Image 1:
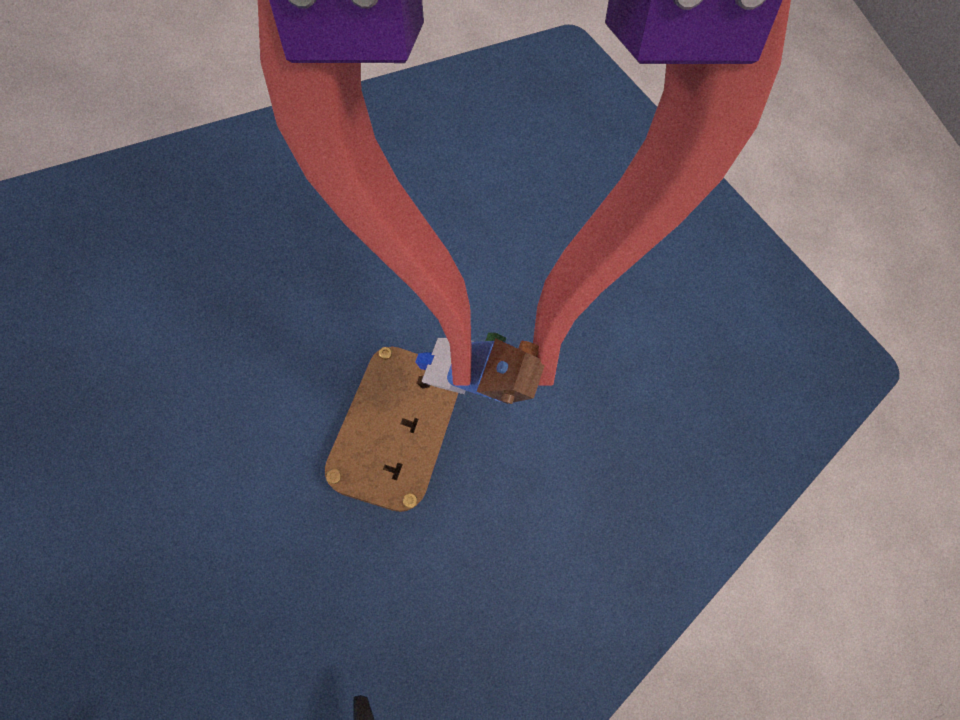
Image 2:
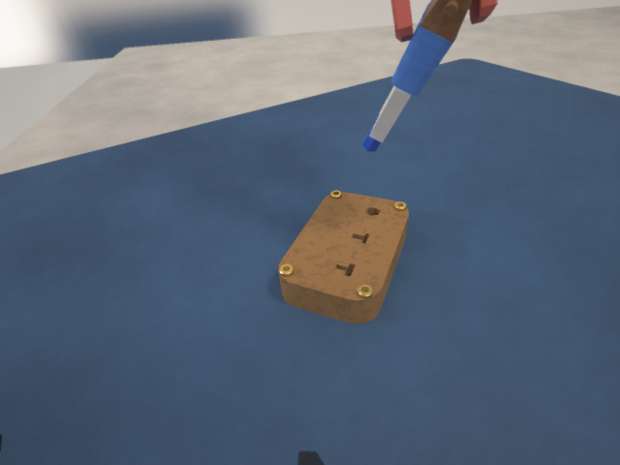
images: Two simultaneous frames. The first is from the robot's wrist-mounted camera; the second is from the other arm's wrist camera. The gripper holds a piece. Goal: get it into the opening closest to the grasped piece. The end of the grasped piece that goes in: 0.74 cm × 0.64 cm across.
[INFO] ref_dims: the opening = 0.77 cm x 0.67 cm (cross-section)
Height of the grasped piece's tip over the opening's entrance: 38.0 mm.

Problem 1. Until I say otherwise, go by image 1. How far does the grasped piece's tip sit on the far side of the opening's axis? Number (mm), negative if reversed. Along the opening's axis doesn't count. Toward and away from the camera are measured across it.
-4.2
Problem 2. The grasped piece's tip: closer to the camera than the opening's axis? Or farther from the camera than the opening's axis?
closer
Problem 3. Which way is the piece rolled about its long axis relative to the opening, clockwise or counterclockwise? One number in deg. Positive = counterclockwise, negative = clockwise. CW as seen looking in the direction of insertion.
3
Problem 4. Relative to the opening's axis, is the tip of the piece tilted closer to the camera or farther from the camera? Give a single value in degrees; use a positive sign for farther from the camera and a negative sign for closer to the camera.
19
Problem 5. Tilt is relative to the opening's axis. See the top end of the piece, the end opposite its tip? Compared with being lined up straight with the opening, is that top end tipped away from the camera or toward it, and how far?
Toward the camera, 19 degrees.
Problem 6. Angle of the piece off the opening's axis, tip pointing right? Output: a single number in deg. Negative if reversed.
-22
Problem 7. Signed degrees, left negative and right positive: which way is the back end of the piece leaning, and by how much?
+22°
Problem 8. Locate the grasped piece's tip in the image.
(423, 360)
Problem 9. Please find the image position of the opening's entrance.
(424, 381)
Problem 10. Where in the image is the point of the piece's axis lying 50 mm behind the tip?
(484, 369)
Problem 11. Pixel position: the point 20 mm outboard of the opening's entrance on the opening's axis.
(427, 367)
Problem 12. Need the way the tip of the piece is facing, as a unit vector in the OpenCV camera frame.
[-0.50, -0.06, 0.86]
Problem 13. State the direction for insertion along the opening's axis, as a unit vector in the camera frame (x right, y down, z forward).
[-0.21, 0.36, 0.91]
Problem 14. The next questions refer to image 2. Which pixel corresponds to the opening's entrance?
(373, 210)
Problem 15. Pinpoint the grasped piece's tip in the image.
(369, 146)
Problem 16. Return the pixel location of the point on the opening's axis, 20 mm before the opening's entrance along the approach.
(374, 177)
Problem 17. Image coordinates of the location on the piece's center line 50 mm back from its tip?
(425, 48)
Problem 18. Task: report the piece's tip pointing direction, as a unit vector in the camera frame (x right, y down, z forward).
[-0.23, 0.44, 0.87]
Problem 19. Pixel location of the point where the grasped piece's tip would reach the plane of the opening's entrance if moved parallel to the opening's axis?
(366, 215)
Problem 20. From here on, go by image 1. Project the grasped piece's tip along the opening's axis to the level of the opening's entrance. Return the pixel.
(417, 388)
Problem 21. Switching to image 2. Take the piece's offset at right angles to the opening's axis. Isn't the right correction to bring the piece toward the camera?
No
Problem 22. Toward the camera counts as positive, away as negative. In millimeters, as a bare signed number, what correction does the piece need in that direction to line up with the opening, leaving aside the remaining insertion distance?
-3.9
